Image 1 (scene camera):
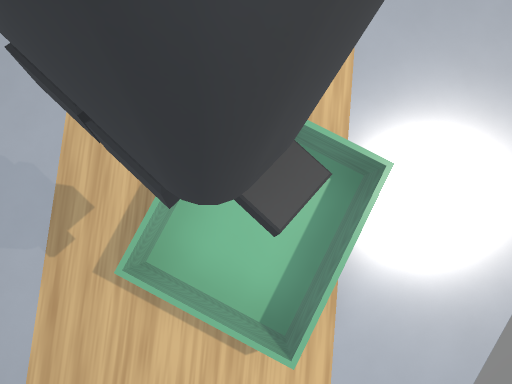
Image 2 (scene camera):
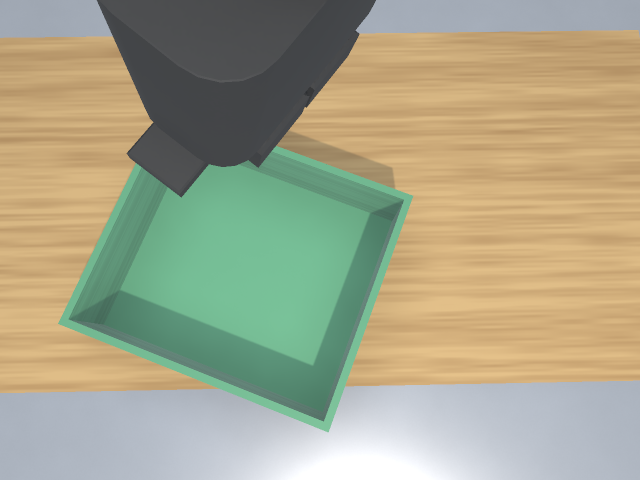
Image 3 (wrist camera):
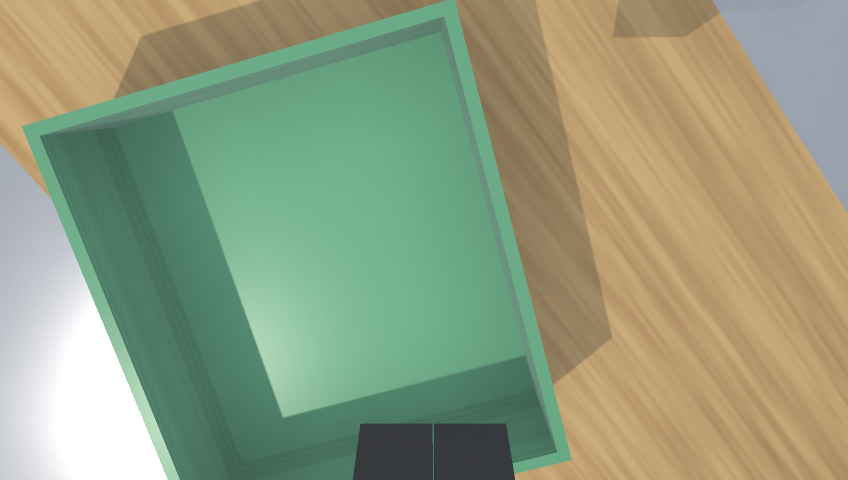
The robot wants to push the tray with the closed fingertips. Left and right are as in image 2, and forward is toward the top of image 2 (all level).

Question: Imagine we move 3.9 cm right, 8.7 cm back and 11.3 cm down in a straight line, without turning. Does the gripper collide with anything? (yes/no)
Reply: yes
